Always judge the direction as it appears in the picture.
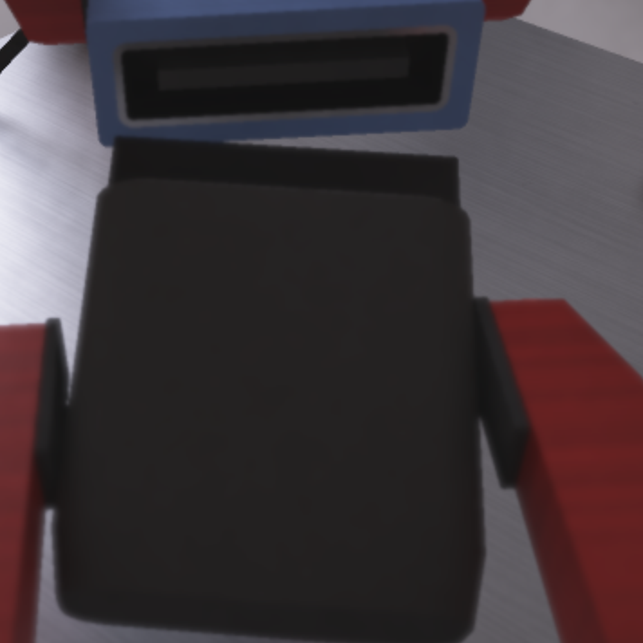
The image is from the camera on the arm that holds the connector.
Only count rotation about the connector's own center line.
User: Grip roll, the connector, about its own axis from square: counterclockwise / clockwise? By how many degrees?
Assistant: 2° clockwise
